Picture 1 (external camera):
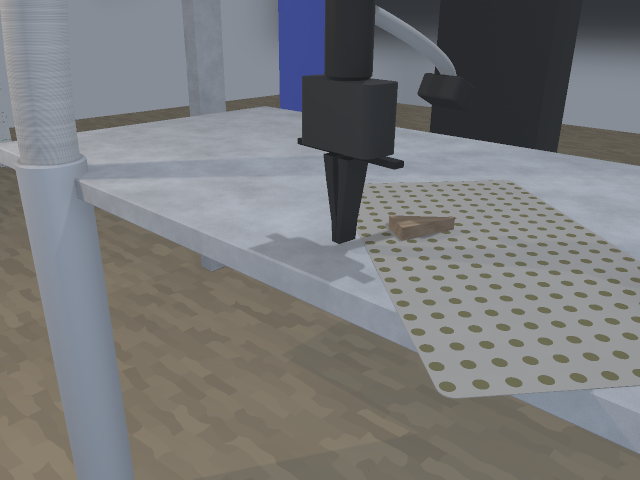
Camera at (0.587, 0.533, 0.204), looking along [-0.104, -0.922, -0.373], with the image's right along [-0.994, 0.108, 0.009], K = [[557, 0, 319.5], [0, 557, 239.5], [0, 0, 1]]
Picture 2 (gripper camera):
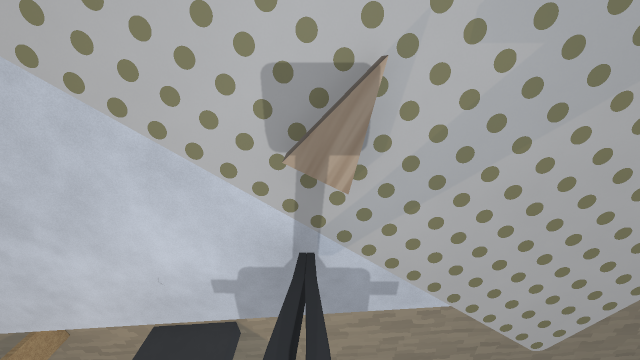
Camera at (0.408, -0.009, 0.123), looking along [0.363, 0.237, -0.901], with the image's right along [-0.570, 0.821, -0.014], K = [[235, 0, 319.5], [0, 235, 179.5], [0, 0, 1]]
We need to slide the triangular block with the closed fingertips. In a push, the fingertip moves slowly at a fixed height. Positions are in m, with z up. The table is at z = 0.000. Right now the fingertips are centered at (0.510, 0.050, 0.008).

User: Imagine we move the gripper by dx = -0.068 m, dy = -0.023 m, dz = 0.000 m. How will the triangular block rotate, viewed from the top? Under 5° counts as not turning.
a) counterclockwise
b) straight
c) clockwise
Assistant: a

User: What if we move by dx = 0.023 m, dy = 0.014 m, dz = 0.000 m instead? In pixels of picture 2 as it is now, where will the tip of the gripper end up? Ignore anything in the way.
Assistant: (305, 292)
